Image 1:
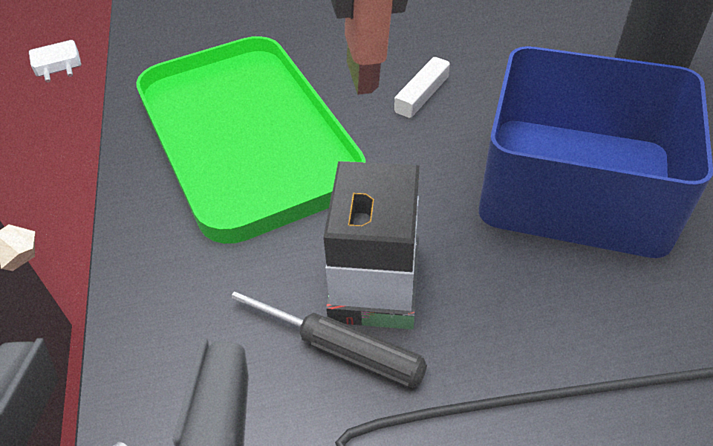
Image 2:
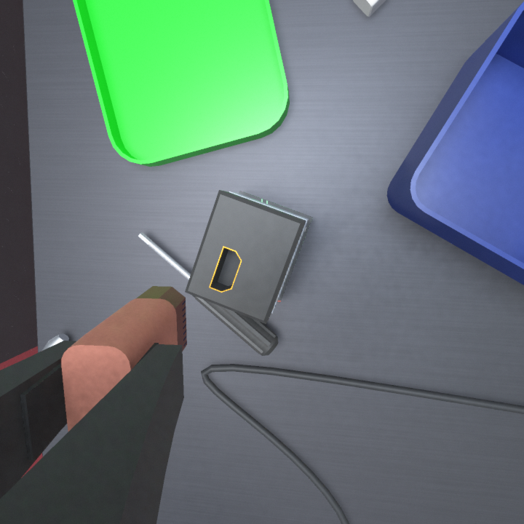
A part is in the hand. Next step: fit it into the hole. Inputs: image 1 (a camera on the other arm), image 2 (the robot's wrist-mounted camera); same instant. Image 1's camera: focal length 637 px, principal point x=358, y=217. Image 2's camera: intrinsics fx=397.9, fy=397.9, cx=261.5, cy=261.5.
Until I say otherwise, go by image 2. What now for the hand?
Swing the part's back end 3° to the left and 5° toward the top of the picture, pivoting on its tip. Roll it 19° clockwise, as seen from its back end. Shift the part 2.4 mm to the left and 2.9 mm toward the top of the picture. Then push it straight in.
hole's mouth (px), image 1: x=361, y=209
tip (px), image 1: x=363, y=77
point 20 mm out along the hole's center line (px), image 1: x=360, y=183
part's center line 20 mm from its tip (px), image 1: x=365, y=38
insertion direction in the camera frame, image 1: [0.03, 0.66, 0.75]
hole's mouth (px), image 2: x=226, y=271
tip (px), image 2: x=170, y=320
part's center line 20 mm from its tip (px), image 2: x=147, y=346
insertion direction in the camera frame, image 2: [0.14, -0.12, 0.98]
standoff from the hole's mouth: 88.0 mm
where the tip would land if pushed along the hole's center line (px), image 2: x=230, y=276
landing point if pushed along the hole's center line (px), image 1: x=367, y=212
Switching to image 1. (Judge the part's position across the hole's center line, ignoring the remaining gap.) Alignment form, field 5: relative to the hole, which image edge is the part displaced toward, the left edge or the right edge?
Right edge
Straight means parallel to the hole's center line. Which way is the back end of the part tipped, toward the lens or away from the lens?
Toward the lens
